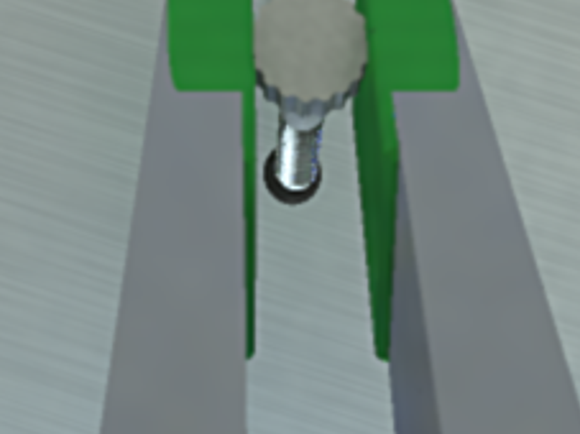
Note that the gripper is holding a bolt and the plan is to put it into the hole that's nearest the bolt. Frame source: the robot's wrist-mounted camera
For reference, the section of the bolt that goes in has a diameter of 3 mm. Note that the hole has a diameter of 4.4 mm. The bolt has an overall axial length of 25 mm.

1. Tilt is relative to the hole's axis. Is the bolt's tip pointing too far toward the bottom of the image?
Yes
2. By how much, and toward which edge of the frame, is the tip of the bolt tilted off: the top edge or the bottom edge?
20° toward the bottom edge
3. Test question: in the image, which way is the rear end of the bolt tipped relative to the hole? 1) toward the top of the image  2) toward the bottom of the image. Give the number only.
1
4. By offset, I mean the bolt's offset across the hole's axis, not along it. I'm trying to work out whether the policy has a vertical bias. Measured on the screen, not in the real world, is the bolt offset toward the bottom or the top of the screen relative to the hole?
Top
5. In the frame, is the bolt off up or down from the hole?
up
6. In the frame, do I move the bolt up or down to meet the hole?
down
